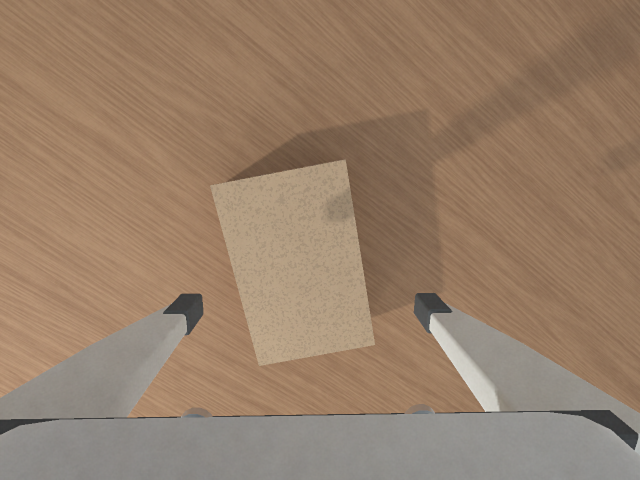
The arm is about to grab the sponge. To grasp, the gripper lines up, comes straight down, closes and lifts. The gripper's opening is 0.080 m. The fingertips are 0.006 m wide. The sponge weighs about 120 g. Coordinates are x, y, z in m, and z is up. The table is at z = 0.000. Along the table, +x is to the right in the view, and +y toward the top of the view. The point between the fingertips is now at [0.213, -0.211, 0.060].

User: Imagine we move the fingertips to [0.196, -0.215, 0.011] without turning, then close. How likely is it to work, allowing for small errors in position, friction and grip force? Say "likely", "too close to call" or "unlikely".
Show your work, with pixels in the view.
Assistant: Open fingertips: [202, 271] and [352, 271]
Their height above the table: 0.011 m
Way in: a finger hits the sponge at [359, 274].
Answer: unlikely
